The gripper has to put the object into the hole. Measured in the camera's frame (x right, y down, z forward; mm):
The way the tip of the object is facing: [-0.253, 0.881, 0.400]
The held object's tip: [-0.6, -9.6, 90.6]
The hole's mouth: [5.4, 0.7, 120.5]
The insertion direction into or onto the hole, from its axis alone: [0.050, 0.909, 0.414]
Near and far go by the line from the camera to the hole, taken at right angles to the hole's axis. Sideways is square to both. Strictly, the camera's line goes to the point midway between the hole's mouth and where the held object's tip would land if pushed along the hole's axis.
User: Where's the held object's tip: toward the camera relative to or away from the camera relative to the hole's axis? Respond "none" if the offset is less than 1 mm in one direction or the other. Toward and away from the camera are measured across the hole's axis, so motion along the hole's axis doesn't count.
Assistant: toward
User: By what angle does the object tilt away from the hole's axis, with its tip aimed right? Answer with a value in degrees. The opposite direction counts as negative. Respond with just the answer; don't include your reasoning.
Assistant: -18
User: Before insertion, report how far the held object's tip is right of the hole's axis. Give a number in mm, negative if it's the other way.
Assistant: -4.8
